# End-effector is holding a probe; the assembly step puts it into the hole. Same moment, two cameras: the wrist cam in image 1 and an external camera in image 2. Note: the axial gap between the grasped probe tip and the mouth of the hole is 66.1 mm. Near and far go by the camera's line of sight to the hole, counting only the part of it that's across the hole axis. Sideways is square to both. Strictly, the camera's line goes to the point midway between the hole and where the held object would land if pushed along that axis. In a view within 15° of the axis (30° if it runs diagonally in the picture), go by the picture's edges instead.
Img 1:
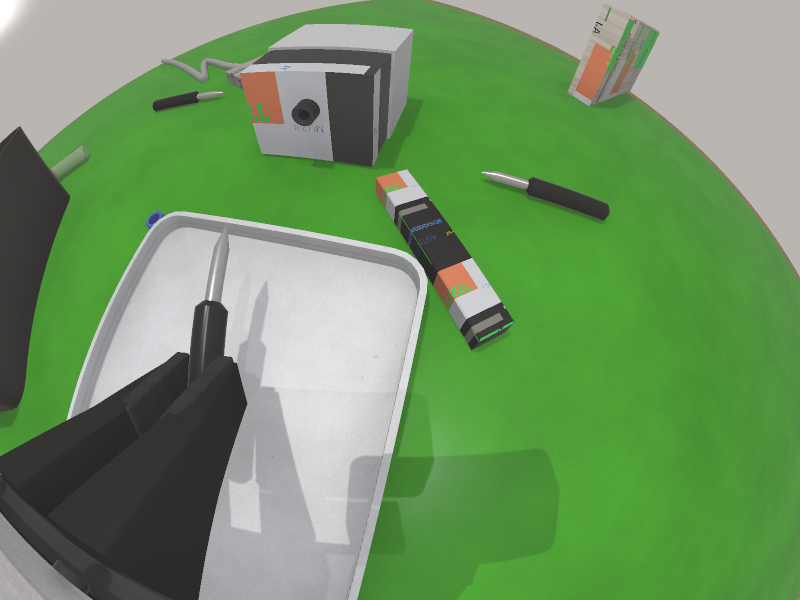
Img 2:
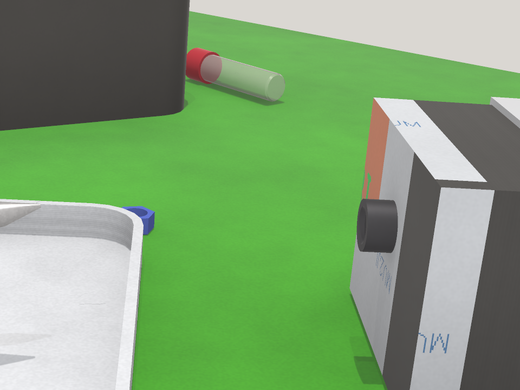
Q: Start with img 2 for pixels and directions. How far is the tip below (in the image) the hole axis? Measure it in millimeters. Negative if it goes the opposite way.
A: -0.8
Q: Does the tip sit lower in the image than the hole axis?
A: no
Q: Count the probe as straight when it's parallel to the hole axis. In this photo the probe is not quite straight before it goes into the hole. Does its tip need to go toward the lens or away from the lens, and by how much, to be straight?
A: Toward the lens, 8°
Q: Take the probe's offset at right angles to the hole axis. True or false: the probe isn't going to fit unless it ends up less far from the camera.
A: False
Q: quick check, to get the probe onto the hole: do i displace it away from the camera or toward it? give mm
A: away from the camera, 3.3 mm
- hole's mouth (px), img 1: (302, 116)
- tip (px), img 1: (226, 226)
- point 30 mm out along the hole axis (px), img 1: (270, 156)
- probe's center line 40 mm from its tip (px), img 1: (206, 357)
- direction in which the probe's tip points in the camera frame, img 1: [0.00, -0.97, 0.26]
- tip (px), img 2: (40, 205)
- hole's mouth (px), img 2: (362, 225)
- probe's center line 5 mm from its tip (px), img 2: (15, 211)
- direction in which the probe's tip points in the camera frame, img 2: [0.95, -0.21, 0.24]
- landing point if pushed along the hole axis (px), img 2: (365, 221)
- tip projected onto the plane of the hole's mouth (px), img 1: (308, 112)
